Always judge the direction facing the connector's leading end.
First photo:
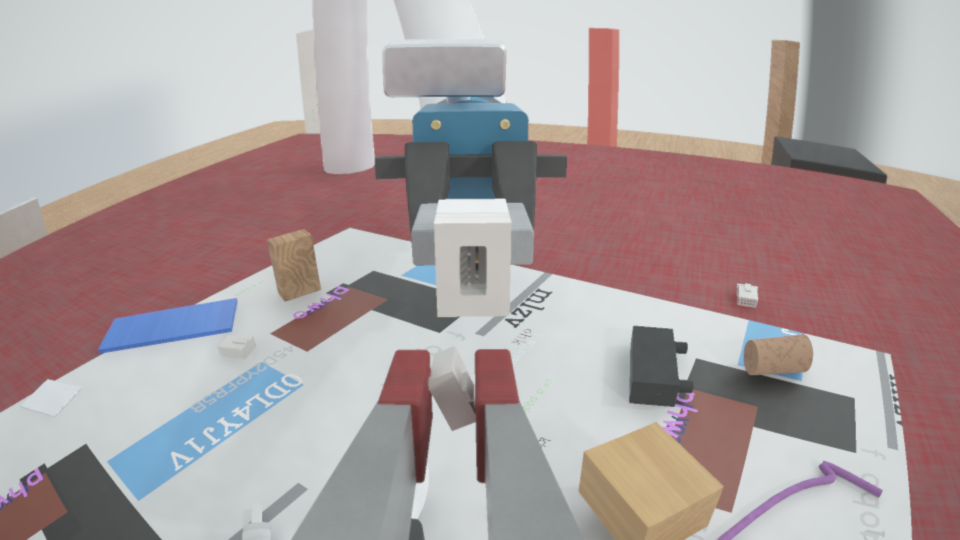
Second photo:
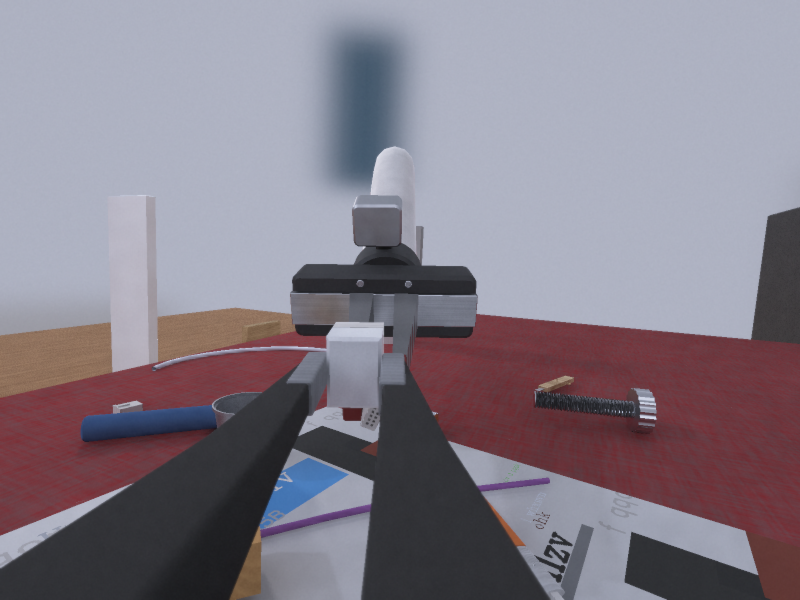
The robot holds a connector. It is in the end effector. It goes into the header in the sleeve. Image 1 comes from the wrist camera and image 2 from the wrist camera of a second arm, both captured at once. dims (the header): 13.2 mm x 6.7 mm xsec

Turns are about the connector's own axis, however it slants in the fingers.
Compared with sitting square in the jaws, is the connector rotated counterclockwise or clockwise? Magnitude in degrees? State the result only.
Clockwise, 23.6°
